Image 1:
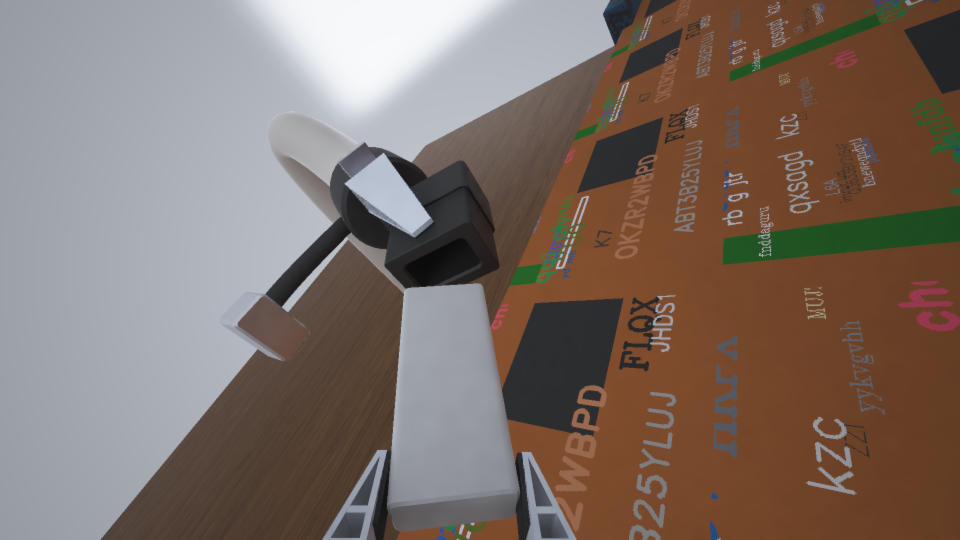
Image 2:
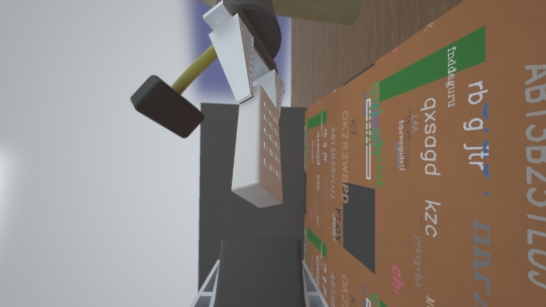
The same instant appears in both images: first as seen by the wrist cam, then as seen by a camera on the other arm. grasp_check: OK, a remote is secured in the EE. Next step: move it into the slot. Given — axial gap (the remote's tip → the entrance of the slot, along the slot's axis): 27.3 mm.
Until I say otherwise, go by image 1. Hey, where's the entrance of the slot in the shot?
[443, 266]

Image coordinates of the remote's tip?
[444, 300]

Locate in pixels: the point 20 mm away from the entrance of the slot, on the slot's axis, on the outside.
[443, 294]

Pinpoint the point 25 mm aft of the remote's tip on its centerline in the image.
[447, 344]

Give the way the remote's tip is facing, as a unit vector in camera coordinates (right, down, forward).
[-0.11, -0.61, 0.78]

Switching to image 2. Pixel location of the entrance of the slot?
[261, 247]

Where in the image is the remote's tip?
[258, 197]

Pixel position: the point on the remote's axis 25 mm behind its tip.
[259, 161]

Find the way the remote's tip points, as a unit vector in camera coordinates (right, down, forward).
[0.02, 0.83, -0.56]

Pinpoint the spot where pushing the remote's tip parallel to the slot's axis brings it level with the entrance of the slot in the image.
[257, 247]

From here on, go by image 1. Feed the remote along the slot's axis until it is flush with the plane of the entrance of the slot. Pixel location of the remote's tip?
[443, 261]

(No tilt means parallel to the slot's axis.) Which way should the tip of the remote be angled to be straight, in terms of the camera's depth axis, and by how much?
Toward the camera, 2°

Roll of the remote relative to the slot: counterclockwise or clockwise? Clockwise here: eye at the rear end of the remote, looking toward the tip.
Clockwise

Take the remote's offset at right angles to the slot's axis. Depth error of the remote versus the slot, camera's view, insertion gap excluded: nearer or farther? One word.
nearer

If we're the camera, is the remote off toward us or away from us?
toward us

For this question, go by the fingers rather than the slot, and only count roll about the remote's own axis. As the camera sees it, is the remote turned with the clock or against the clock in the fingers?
against

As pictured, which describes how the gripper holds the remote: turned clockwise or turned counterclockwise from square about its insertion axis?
It's held turned counterclockwise from square.
